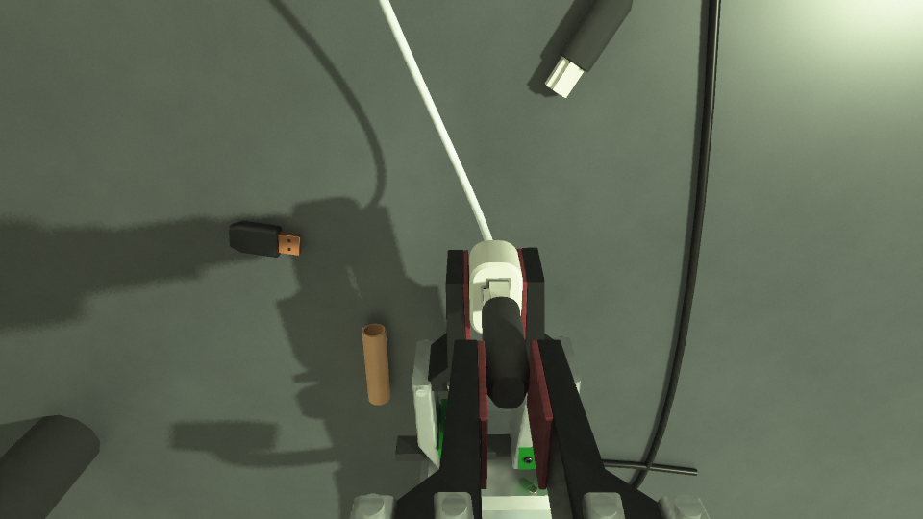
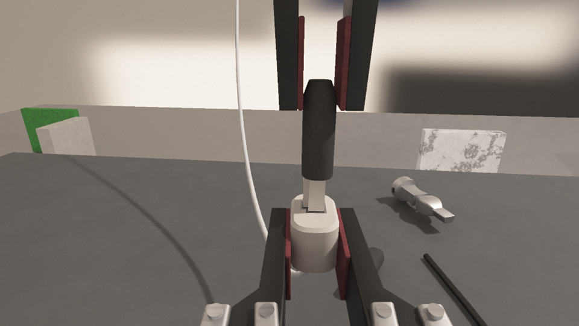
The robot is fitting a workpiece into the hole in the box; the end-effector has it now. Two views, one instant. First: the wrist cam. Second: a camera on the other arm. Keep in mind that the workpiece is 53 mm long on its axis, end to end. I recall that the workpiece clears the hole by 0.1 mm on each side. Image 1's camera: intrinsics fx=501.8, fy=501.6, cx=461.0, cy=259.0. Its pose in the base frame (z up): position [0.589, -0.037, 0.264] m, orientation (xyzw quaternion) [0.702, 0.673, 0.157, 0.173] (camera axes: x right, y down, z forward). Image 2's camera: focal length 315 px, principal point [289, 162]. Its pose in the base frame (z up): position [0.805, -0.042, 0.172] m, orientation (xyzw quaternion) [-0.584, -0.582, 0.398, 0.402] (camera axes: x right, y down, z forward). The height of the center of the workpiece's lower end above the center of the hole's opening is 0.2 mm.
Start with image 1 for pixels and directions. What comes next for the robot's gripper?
It's lined up and straight, so slide it straight in.
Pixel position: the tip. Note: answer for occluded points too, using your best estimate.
[498, 294]
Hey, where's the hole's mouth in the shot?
[498, 294]
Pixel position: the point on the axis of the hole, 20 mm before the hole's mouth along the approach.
[501, 325]
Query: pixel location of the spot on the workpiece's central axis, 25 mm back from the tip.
[502, 334]
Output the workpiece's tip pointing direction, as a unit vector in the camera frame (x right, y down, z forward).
[0.01, -0.45, 0.89]
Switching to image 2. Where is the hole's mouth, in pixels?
[315, 205]
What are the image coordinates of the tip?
[315, 204]
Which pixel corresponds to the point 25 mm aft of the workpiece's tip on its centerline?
[317, 150]
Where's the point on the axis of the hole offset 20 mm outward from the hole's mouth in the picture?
[317, 162]
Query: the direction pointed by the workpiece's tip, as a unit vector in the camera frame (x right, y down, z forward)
[0.00, 0.93, 0.36]
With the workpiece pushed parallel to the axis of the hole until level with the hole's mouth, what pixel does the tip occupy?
[315, 205]
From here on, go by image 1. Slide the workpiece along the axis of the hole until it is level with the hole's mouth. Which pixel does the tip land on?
[498, 294]
